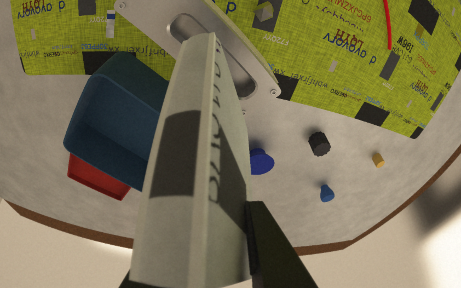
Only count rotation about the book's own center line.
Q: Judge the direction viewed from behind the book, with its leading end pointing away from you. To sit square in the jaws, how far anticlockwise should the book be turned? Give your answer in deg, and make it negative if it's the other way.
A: -16
